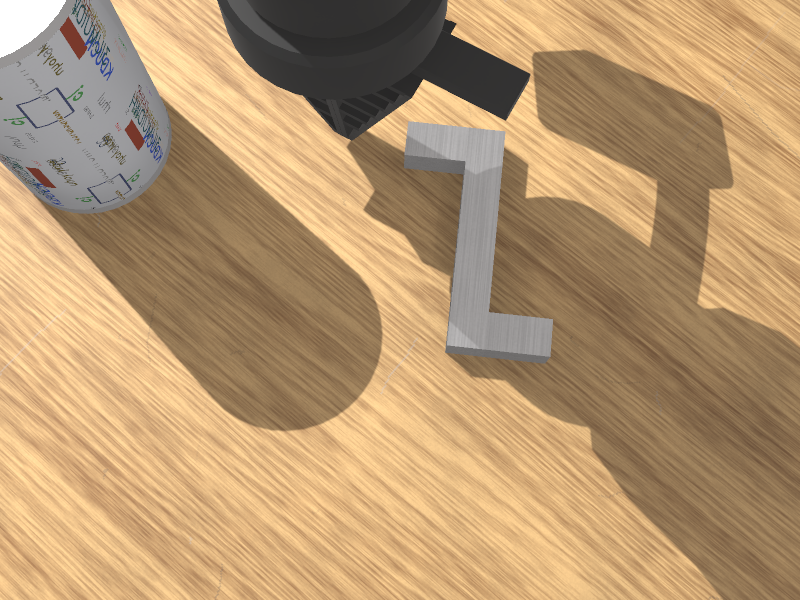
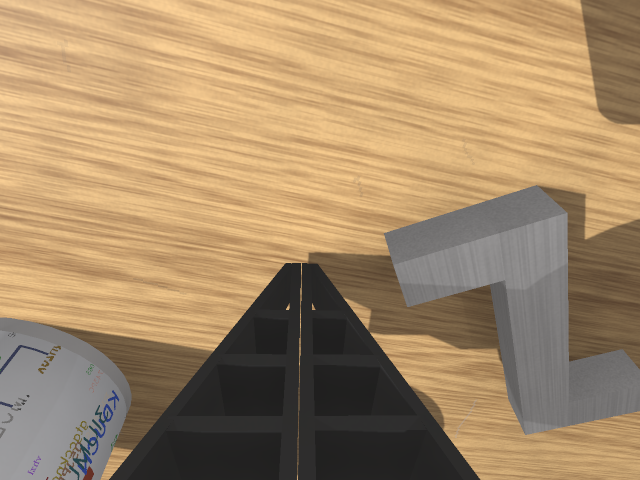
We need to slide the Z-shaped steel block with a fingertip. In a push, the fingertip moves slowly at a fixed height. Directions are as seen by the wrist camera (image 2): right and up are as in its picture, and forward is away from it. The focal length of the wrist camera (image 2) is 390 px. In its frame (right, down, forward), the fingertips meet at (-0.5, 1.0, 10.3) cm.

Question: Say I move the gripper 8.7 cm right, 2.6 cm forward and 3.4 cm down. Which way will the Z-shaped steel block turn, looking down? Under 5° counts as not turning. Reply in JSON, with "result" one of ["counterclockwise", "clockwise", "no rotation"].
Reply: {"result": "counterclockwise"}

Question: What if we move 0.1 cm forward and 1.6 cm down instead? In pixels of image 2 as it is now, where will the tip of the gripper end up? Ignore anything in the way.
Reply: (301, 339)

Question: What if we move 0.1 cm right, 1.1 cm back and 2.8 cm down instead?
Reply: (302, 399)
